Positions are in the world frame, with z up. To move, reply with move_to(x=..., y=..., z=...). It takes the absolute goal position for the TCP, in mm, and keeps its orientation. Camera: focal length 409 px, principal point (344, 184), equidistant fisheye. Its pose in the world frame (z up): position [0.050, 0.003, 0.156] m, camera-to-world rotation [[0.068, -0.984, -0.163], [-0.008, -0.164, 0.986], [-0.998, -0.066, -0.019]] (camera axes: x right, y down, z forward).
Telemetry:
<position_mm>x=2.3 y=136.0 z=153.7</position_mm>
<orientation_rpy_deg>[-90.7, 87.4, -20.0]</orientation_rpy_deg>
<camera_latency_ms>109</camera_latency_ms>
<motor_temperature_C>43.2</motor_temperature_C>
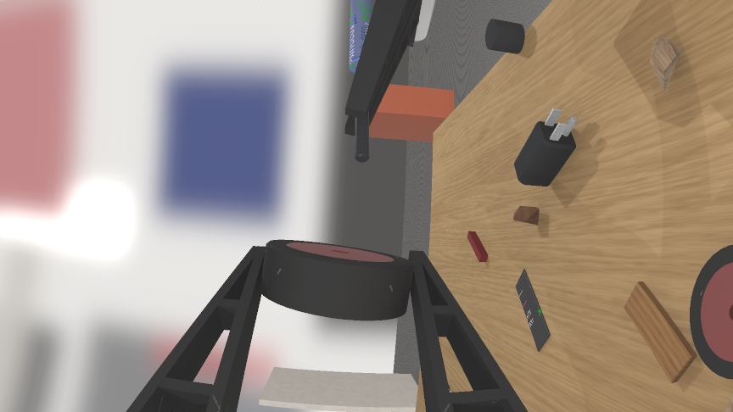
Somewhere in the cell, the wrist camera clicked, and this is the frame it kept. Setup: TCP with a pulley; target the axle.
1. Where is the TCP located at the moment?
x=2.3 y=136.0 z=153.7

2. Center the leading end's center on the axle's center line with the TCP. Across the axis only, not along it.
move_to(x=-0.5, y=139.8, z=146.5)

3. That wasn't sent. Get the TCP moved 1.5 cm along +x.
move_to(x=17.3, y=136.0, z=153.7)

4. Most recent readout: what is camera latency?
109 ms
